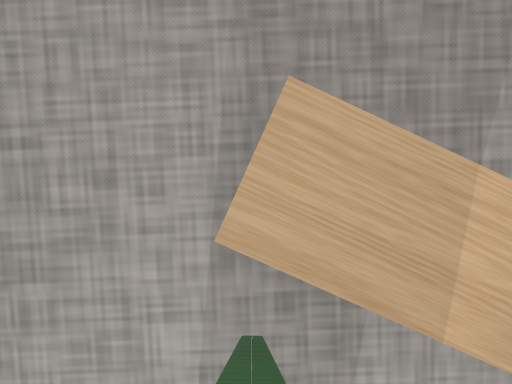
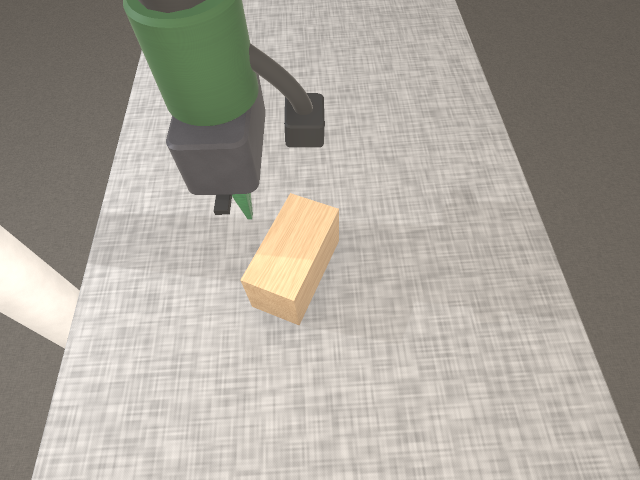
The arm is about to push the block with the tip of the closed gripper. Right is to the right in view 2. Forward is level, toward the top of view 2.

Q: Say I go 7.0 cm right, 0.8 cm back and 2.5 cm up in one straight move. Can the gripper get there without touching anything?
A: No
